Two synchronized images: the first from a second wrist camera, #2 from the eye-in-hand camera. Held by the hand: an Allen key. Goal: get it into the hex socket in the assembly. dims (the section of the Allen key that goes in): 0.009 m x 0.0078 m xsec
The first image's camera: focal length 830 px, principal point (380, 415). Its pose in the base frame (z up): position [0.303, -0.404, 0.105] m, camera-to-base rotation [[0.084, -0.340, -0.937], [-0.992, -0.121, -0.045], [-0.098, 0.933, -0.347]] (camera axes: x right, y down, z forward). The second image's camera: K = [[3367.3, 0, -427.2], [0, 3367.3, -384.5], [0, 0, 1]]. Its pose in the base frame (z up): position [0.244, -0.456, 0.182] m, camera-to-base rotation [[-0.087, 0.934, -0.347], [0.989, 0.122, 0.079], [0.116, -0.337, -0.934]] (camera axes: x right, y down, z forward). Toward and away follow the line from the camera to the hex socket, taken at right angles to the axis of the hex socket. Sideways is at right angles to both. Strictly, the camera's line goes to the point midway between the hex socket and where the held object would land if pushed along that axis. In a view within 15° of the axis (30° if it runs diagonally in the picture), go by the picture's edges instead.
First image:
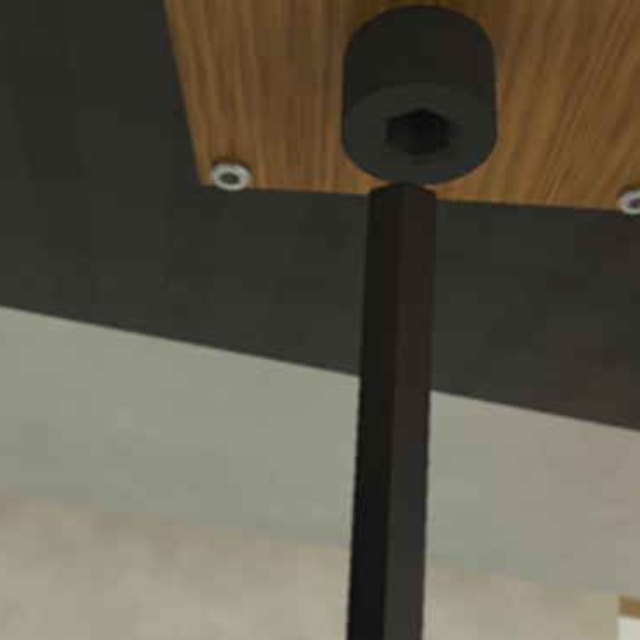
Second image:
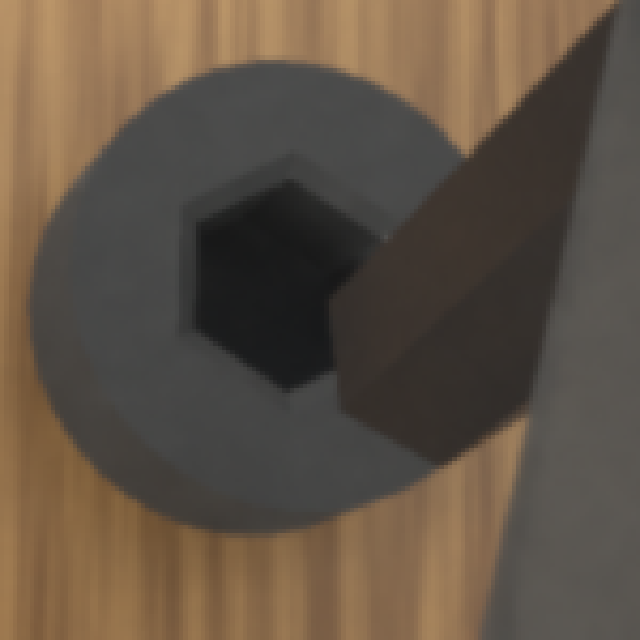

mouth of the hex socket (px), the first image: (418, 138)
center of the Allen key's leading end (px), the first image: (402, 197)
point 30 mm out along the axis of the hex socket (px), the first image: (419, 353)
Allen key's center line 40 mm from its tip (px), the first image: (388, 541)
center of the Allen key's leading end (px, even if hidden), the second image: (424, 360)
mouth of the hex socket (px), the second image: (293, 280)
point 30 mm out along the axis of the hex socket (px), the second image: (484, 148)
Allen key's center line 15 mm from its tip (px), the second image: (542, 255)
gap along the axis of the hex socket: 12.4 mm
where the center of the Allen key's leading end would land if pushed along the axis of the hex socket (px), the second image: (349, 399)
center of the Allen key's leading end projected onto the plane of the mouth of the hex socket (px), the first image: (403, 111)
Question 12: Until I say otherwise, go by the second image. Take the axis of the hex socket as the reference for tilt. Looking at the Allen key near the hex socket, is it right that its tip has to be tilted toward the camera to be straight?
No
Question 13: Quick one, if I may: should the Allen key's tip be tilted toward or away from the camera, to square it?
Away
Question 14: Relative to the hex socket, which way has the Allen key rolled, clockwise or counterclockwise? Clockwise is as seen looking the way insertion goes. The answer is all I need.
counterclockwise
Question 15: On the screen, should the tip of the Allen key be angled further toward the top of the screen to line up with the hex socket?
Yes
